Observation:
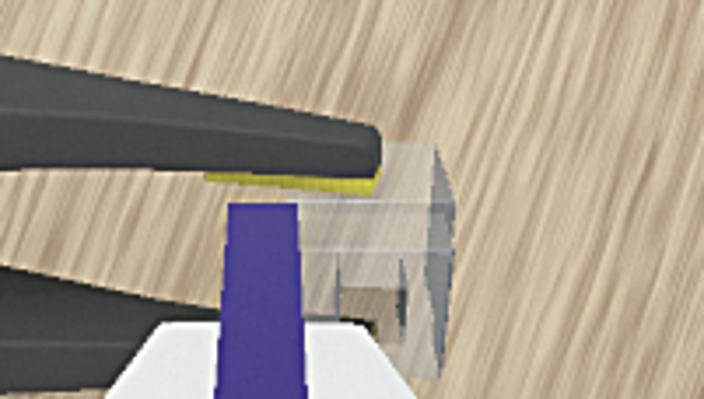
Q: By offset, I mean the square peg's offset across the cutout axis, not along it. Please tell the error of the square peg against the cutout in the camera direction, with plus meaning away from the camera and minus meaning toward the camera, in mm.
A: -13 mm
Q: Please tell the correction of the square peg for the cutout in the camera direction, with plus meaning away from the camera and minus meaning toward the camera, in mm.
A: +13 mm
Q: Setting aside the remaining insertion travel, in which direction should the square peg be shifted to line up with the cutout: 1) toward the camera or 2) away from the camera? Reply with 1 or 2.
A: 2
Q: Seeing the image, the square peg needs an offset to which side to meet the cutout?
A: The right
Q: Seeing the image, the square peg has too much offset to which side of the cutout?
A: The left
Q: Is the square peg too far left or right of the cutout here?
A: left
